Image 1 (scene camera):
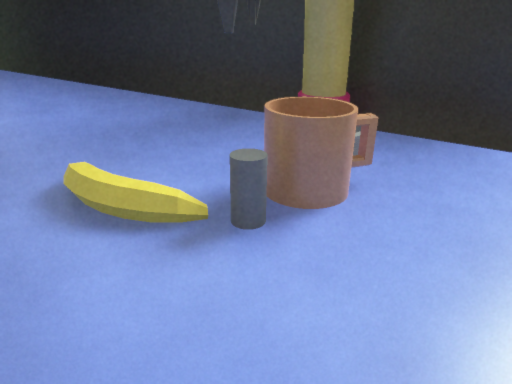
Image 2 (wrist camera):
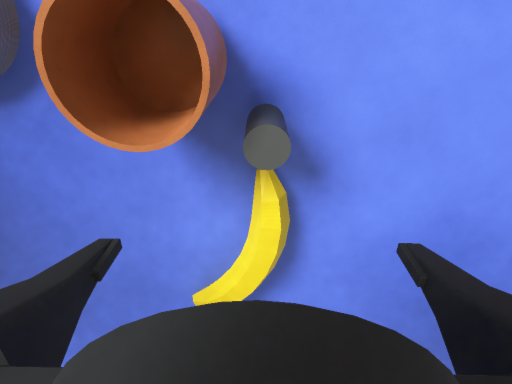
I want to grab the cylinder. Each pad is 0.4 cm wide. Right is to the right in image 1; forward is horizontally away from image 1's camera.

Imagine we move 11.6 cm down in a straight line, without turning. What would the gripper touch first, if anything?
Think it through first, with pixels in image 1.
Path of the gripper's tip: [243, 28] to [243, 185]
Height above the table: 14.5 cm to 2.9 cm
After 9.8 cm, a finger hits the mug at [264, 105].
Answer: The mug
